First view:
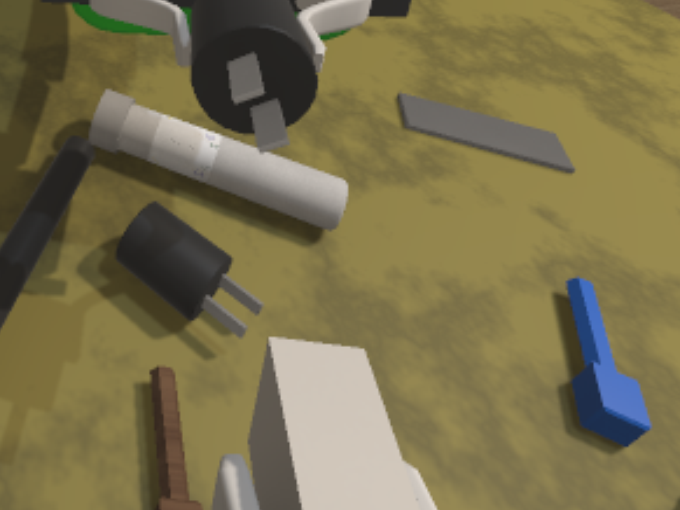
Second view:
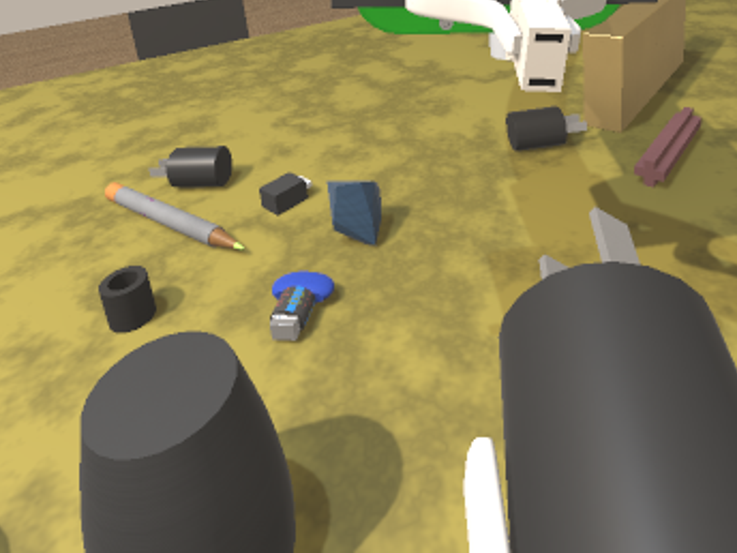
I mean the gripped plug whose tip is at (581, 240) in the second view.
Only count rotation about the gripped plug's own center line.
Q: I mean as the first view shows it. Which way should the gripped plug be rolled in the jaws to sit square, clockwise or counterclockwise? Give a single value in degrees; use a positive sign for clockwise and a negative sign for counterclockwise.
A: 29.8
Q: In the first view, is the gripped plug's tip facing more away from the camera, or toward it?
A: toward
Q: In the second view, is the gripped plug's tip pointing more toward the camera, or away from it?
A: away
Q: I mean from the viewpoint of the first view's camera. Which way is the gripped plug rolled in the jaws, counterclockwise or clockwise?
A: counterclockwise
